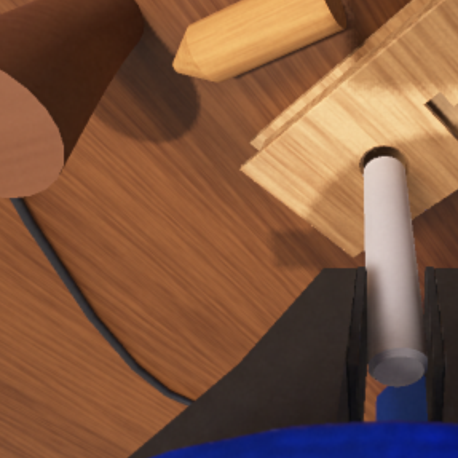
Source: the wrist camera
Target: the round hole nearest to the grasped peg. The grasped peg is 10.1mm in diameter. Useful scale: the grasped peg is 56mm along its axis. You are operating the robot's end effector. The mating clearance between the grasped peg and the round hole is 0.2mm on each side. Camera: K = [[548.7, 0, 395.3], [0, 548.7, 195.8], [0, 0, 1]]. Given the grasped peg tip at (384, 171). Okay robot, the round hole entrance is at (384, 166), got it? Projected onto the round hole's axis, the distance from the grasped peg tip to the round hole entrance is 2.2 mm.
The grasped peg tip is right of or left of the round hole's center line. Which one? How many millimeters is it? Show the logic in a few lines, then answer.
Tip at (384, 171), round hole at (384, 166)
Gap along the axis ≈ 2.2 mm
Pushed straight in, it lands at (384, 166)
Its miss has a component of 0.0 px right
Scale that way ≈ 4.09 px/mm
Offset = 0.0 / 4.09 = 0.0 mm
Final answer: 0.0 mm
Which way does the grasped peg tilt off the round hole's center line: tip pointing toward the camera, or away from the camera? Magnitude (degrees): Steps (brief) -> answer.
If it were straight, the grasped peg would be seen about 36° from end-on
It's seen about 35° from end-on
Its rear end leans 36 - 35 = 1° toward the camera, so its tip points away from the camera
Final answer: away, 1°
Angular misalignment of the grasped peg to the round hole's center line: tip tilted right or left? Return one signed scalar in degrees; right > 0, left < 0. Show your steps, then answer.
Tip at (384, 171)
50 mm back along its center line: (396, 342)
If it were straight, that would be at (379, 343)
The difference has a component of 17.2 px right
At about 5.89 px/mm, that's 17.2 / 5.89 = 2.9 mm
Its rear end leans asin(2.9 / 50) = 3° that way, so its tip points left
Final answer: -3
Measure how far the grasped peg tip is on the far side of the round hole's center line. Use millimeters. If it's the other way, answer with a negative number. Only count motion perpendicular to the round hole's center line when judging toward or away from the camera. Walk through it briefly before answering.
Tip at (384, 171), round hole at (384, 166)
Gap along the axis ≈ 2.2 mm
Pushed straight in, it lands at (384, 166)
Its miss has a component of 0.0 px toward the camera
Scale that way ≈ 3.35 px/mm
Offset = 0.0 / 3.35 = 0.0 mm
Final answer: 0.0
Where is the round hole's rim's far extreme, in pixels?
(384, 183)
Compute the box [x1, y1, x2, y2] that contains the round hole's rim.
[363, 148, 405, 183]
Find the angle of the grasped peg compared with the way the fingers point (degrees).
12°
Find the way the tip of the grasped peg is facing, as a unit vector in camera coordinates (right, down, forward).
[-0.06, -0.61, 0.79]
